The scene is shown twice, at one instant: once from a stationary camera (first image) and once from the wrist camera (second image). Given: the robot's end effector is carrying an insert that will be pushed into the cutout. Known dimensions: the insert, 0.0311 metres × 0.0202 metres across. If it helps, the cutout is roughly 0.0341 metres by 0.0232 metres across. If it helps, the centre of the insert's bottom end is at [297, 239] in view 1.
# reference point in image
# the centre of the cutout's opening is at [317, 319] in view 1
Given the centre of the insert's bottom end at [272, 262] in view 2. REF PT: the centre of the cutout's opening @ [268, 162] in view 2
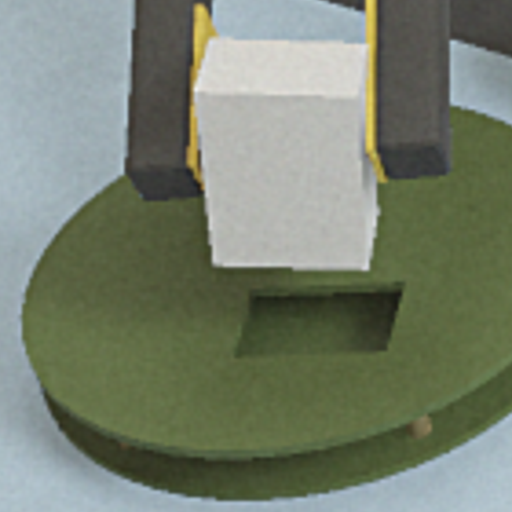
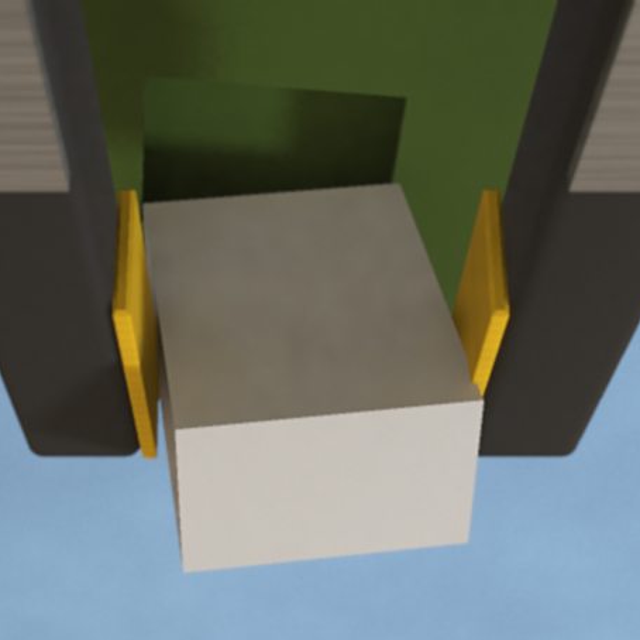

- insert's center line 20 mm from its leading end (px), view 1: [290, 157]
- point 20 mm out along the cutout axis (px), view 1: [296, 245]
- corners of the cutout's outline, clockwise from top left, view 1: [251, 288], [405, 282], [386, 351], [227, 358]
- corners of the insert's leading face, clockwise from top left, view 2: [142, 203], [399, 183], [391, 317], [151, 338]
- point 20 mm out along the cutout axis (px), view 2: [267, 251]
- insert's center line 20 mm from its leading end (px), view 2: [297, 362]
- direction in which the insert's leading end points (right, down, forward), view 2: [-0.14, -0.63, 0.77]
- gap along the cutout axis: 21.8 mm
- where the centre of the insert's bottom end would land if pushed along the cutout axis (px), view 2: [274, 164]
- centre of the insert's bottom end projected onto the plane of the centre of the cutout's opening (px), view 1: [320, 320]
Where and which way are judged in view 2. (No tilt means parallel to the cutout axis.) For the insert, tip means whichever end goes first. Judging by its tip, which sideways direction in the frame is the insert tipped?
Left
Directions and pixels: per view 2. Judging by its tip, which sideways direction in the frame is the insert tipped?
Left
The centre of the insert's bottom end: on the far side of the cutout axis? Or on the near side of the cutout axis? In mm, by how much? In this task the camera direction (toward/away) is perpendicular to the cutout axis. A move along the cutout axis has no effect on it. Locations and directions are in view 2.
0.4 mm to the far side
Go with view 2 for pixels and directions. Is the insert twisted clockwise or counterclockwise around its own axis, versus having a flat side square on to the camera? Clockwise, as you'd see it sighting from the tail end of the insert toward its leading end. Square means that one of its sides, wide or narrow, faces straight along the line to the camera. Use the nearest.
clockwise
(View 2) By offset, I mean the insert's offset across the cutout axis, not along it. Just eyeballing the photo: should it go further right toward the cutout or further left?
It should go further left.
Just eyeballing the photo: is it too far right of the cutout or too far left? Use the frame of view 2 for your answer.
It's too far right.
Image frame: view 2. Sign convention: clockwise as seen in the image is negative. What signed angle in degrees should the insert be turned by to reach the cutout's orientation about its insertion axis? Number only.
-4.9
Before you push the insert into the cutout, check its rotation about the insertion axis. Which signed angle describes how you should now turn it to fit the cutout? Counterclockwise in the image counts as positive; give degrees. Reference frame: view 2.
-4.9°
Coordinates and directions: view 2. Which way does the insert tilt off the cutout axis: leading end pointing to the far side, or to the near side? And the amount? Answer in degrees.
2.4° to the far side
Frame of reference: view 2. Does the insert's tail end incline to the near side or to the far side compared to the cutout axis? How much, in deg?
2.4° to the near side
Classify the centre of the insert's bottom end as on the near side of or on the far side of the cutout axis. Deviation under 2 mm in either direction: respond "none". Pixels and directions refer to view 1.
none
